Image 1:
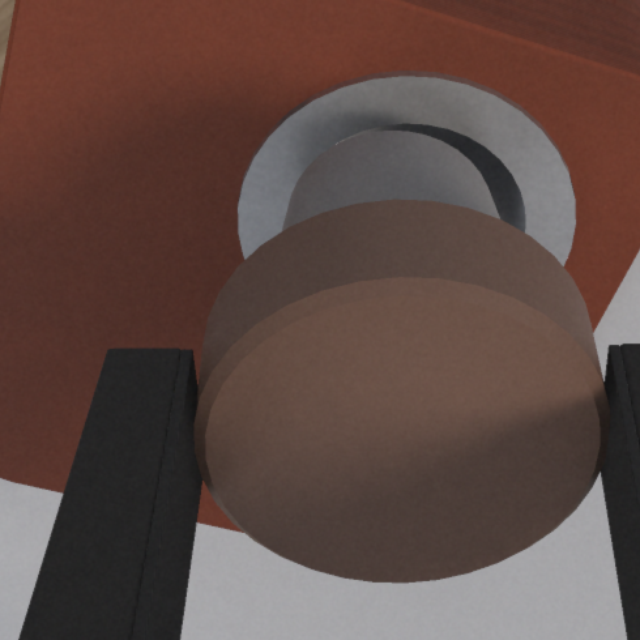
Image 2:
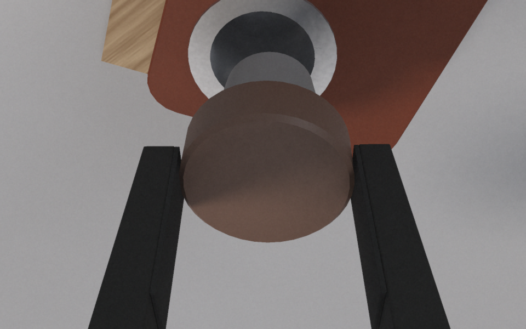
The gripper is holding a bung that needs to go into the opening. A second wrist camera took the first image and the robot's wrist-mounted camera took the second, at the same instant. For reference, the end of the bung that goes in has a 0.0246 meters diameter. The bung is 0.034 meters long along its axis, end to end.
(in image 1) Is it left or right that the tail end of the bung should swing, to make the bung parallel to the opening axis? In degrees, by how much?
left, 1 degree
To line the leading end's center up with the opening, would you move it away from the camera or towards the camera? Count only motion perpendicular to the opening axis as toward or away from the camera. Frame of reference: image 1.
away
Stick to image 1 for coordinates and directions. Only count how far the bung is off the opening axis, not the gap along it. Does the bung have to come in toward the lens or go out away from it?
out
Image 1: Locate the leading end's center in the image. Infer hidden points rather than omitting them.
[390, 220]
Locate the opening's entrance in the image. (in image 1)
[406, 227]
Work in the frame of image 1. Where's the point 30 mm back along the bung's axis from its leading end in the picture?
[401, 422]
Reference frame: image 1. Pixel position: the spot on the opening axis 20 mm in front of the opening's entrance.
[411, 348]
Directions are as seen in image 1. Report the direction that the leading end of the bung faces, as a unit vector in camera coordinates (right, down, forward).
[-0.03, -0.66, 0.75]
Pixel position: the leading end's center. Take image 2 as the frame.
[269, 89]
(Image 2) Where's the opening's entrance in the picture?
[262, 59]
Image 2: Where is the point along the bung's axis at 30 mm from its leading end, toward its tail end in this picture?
[266, 174]
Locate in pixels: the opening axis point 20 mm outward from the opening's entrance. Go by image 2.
[261, 108]
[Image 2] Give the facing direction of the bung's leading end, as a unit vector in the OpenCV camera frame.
[0.03, -0.66, 0.75]
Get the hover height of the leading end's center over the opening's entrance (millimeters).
5.7 mm
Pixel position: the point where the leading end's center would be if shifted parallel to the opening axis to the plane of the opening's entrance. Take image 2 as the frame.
[269, 76]
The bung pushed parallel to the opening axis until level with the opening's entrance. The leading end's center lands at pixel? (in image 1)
[389, 189]
